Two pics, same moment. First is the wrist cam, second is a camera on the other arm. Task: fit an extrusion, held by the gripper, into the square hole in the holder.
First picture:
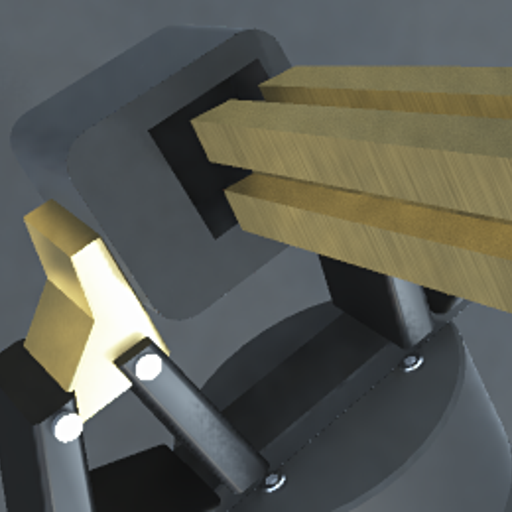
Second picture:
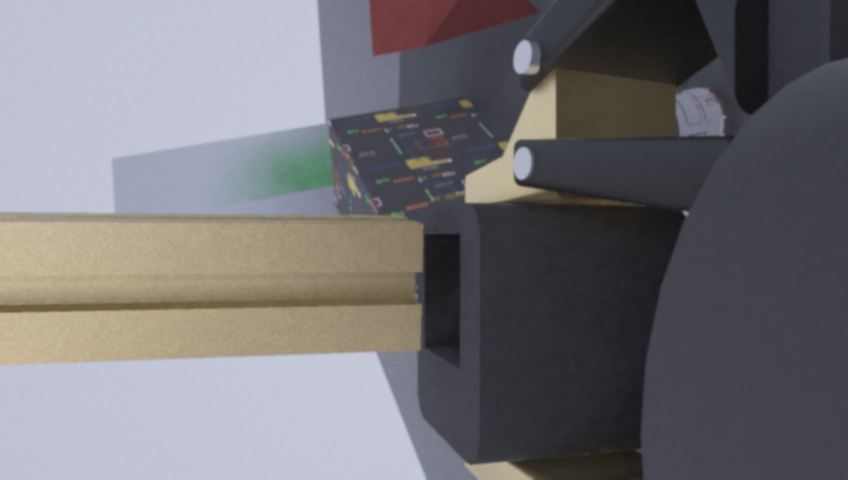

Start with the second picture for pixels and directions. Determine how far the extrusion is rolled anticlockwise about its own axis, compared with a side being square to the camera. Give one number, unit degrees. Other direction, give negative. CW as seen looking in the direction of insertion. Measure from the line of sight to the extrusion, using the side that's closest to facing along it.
-10

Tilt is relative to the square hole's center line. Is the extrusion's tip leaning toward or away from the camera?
It's leaning toward the camera.

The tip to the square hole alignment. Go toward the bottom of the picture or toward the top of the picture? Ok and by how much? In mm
3.1 mm down

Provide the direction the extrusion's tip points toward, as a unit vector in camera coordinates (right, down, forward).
[0.98, 0.00, 0.21]

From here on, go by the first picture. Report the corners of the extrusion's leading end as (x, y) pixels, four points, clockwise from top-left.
(190, 120), (296, 65), (343, 171), (242, 230)

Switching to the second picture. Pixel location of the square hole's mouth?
(440, 295)

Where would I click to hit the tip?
(410, 277)

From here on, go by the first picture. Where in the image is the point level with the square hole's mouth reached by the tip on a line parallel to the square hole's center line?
(255, 143)

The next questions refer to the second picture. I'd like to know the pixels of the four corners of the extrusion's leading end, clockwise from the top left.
(401, 215), (423, 224), (420, 350), (399, 321)

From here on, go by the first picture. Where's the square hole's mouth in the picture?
(236, 148)

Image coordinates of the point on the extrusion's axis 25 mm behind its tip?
(334, 156)

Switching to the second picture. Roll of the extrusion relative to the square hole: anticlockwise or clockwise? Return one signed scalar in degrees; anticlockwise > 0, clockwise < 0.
-6

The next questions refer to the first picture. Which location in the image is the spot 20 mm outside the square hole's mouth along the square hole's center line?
(287, 161)

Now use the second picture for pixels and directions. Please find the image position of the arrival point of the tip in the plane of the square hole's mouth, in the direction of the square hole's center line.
(442, 277)

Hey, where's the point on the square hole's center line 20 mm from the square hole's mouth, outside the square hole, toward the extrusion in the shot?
(326, 297)

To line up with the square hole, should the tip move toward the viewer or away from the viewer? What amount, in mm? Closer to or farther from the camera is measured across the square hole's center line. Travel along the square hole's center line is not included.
1.4 mm away

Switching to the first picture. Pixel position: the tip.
(269, 146)

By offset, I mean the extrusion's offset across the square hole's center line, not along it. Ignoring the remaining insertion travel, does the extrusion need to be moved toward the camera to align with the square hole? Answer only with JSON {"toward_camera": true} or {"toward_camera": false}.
{"toward_camera": true}

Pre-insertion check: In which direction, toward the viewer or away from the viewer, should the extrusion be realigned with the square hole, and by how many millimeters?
Toward the viewer, 3.0 mm
